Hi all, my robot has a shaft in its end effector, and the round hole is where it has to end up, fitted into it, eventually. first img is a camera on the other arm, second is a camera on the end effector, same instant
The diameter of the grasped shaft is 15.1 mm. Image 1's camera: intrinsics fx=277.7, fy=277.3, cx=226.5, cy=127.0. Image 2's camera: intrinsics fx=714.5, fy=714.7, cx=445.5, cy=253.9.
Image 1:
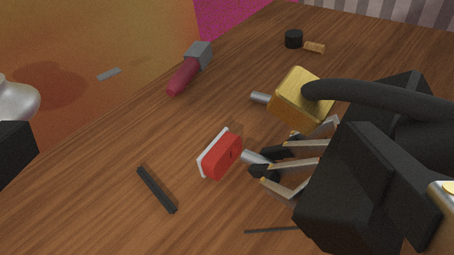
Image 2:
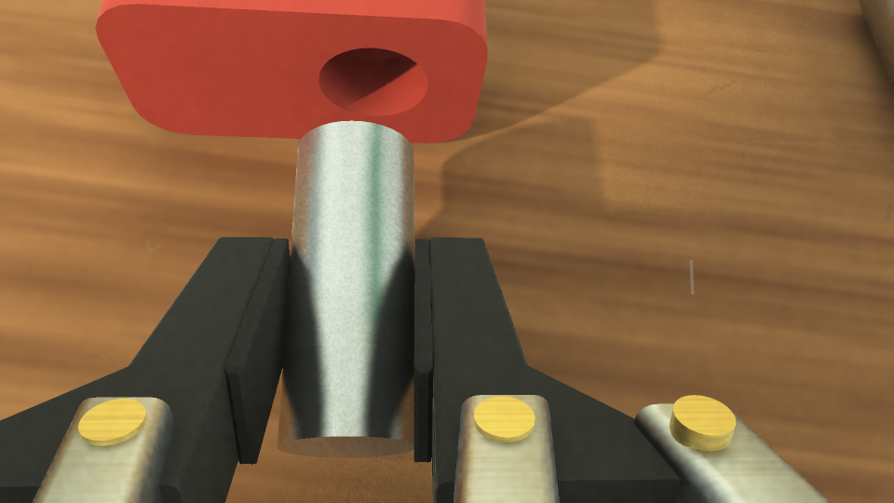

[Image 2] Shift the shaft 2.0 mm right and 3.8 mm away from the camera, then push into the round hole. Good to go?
Yes. It's already straight, so go ahead.
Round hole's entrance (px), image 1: [233, 151]
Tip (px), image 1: [243, 155]
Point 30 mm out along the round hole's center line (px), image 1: [258, 162]
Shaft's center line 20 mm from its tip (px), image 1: [260, 162]
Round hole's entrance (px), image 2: [373, 84]
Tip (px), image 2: [356, 153]
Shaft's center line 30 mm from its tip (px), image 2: [349, 378]
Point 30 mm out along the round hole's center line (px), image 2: [368, 276]
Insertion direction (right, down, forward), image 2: [-0.02, -0.91, 0.41]
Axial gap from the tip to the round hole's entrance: 14.2 mm
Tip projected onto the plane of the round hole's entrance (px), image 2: [359, 66]
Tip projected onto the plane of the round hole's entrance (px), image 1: [232, 150]
